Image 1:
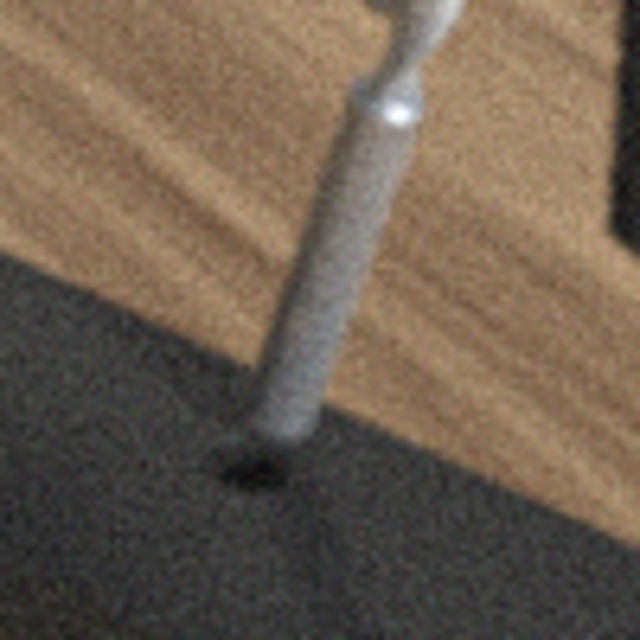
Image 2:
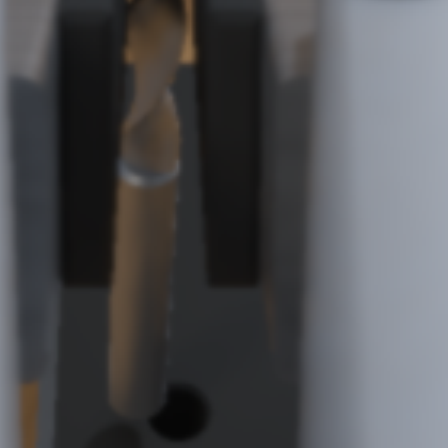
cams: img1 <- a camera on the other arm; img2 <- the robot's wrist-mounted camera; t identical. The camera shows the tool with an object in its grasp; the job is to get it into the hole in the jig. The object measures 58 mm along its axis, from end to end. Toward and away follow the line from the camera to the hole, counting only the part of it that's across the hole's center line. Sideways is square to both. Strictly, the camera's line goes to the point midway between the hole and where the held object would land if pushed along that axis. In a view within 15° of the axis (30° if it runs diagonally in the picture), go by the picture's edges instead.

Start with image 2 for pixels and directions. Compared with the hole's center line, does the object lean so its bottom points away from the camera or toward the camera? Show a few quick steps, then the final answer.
If it were straight, the object would be seen about 33° from end-on
It's seen about 37° from end-on
Its back end leans 37 - 33 = 4° away from the camera, so its bottom points toward the camera
Answer: Toward
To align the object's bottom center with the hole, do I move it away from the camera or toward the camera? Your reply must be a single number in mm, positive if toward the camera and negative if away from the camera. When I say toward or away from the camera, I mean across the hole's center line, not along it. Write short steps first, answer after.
Image 2: bottom at x=136, y=398, hole at x=177, y=412
Image 1: bottom at x=274, y=419, hole at x=246, y=464
Let g be the gap along the axis, d the offset away from image 2's camera, and s the offset to the right in image 2
s ≈ -3.1 mm
In image 2 it looks 0.9 mm out along the axis: 0.54 g + 0.84 d + 0.02 s = 0.9
In image 1 it looks 3.1 mm out along the axis: 0.8 g - 0.17 d - 0.57 s = 3.1
Solving: g = 1.7 mm, d = 0.1 mm
Answer: +0.1
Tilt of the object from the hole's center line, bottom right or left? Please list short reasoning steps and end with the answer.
Bottom at x=136, y=398
30 mm back along its center line: x=149, y=116
If it were straight, that would be at x=133, y=141
The difference has a component of 16.1 px right
At about 14.93 px/mm, that's 16.1 / 14.93 = 1.1 mm
Its back end leans asin(1.1 / 30) = 2° that way, so its bottom points left
Answer: Left
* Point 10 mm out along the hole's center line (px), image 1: x=279, y=334
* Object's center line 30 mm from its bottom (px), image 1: x=409, y=35
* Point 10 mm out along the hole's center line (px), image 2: x=177, y=335
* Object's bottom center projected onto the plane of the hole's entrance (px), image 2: x=136, y=411
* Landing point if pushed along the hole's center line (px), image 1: x=269, y=440
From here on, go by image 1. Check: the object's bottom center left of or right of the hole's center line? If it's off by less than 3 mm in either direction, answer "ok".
ok
